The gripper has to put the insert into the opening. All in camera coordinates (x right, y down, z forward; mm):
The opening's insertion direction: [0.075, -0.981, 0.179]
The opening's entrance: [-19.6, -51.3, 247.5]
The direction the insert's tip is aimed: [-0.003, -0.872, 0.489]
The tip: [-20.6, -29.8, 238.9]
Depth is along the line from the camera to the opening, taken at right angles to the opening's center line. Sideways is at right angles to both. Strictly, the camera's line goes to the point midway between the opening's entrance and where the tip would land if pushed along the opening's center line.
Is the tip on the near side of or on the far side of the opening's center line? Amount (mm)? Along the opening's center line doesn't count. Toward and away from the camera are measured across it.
near side, 4.6 mm

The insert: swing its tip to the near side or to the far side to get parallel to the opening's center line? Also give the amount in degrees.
near side, 19 degrees

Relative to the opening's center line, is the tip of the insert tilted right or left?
left

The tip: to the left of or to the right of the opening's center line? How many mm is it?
right, 0.2 mm
